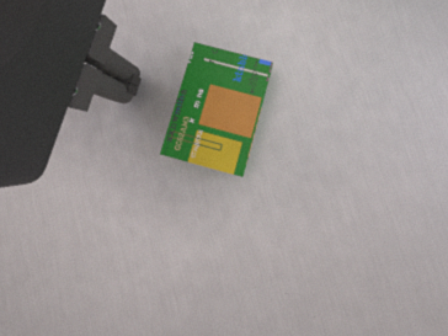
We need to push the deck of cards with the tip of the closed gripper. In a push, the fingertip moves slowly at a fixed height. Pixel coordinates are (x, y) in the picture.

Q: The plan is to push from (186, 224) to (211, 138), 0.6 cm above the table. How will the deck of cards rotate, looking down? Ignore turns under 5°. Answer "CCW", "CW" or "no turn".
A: no turn
